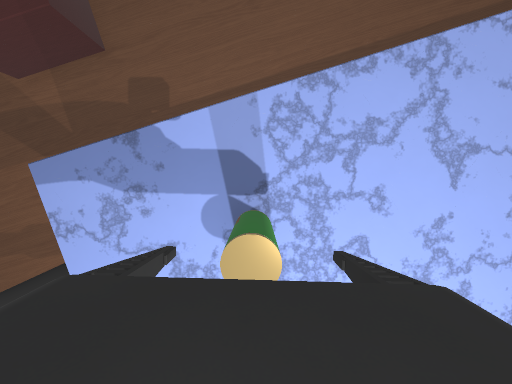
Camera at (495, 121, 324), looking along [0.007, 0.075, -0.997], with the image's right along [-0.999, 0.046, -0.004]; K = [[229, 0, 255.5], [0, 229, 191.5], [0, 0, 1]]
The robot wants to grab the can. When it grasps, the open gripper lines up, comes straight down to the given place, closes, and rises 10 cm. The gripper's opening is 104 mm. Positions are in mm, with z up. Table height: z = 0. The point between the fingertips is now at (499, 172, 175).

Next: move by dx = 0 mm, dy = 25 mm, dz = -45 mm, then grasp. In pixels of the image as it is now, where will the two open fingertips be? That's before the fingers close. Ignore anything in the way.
(196, 261) and (315, 264)

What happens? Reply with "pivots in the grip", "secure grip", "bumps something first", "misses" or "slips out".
secure grip
